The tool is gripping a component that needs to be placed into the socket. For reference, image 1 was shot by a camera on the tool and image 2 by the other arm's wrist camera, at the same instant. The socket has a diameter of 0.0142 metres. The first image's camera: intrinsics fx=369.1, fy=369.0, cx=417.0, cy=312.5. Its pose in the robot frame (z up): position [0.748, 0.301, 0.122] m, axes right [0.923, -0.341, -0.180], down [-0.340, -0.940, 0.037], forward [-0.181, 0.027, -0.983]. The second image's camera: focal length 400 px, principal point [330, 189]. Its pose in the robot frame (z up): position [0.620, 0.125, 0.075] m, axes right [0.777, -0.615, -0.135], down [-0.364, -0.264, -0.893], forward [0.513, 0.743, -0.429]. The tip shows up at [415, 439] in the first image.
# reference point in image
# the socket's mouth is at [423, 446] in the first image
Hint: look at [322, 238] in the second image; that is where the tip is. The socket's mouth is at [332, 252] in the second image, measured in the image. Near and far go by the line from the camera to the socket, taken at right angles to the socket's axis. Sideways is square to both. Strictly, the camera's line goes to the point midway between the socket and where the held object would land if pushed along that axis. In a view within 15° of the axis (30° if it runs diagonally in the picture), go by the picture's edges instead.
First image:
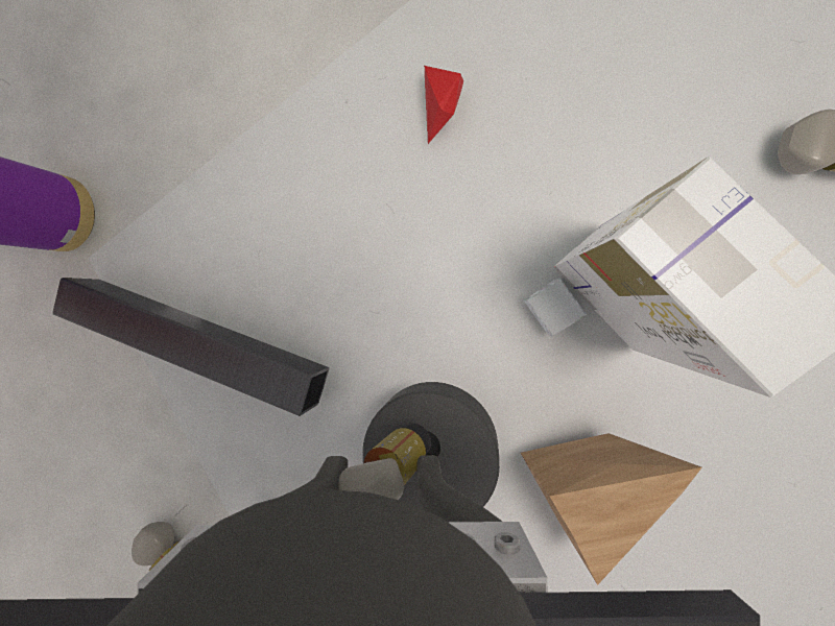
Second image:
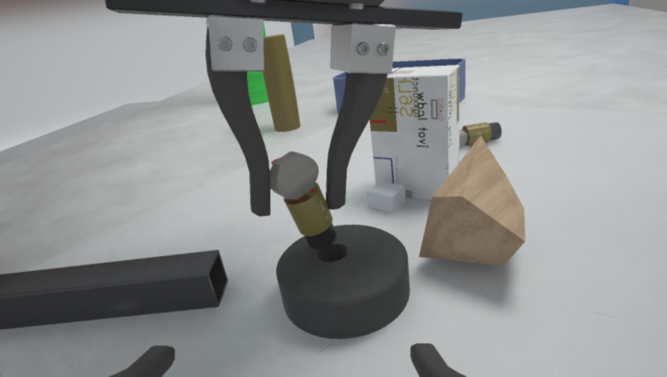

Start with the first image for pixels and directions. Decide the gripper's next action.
Tilt the component's rear end 11 deg right and 8 deg towards the camera, pivoting on its tip. Move the component 0.0042 m right and 0.0036 m away from the camera. Then slide it straight in.
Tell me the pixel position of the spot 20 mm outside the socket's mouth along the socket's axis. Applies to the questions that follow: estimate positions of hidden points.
[414, 468]
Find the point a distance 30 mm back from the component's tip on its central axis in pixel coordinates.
[379, 475]
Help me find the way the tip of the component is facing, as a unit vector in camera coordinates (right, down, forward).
[0.39, -0.08, 0.92]
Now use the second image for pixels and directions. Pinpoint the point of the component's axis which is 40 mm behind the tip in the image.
[289, 166]
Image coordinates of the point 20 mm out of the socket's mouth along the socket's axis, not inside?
[326, 214]
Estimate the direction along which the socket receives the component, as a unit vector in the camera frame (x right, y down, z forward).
[0.14, 0.89, 0.43]
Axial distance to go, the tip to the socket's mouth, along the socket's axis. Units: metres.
0.0053 m
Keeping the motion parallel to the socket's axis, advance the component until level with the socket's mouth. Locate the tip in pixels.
[324, 248]
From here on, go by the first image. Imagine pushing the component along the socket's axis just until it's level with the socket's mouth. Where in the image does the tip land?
[418, 434]
